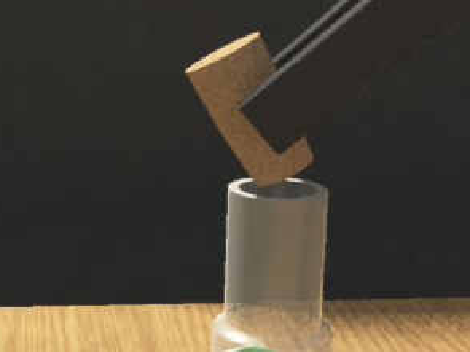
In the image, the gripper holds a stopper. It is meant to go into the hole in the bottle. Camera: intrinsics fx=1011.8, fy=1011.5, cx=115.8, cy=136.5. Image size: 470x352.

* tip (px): (284, 171)
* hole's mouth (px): (277, 188)
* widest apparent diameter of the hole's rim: 79 px
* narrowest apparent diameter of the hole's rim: 18 px
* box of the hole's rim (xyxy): [238, 179, 317, 198]
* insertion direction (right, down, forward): [-0.01, 0.98, 0.19]
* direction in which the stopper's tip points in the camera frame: [0.48, 0.87, 0.13]
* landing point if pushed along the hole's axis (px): (283, 189)
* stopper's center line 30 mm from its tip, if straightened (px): (289, 66)
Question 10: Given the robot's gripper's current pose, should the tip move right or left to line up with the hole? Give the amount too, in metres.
left, 0.0017 m
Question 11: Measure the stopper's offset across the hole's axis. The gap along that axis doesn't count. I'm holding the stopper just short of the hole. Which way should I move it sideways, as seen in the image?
Left.
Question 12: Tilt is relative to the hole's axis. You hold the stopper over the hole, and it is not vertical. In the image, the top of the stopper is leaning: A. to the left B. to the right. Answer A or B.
A
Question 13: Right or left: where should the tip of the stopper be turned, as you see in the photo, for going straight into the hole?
left
